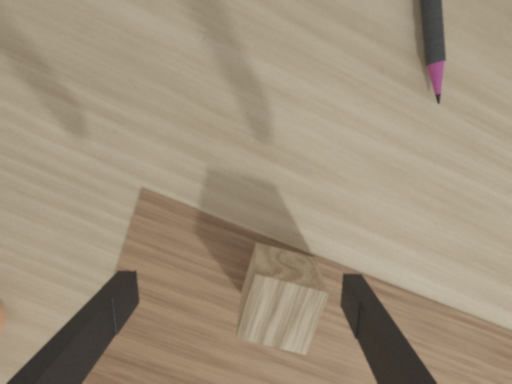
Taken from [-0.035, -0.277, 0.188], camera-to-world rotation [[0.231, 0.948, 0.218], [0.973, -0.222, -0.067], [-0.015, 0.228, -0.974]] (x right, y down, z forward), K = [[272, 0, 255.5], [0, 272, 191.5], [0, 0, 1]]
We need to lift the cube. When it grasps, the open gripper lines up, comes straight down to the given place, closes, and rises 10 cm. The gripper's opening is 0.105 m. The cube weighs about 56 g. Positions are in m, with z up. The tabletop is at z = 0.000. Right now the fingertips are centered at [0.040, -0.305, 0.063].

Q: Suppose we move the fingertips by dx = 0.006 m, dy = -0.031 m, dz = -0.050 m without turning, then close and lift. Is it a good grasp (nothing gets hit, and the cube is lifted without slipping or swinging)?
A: No

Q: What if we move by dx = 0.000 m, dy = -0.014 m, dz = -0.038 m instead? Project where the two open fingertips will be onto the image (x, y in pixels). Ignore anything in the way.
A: [143, 258] and [303, 260]

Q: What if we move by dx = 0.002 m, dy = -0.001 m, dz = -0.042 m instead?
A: [165, 254] and [321, 256]
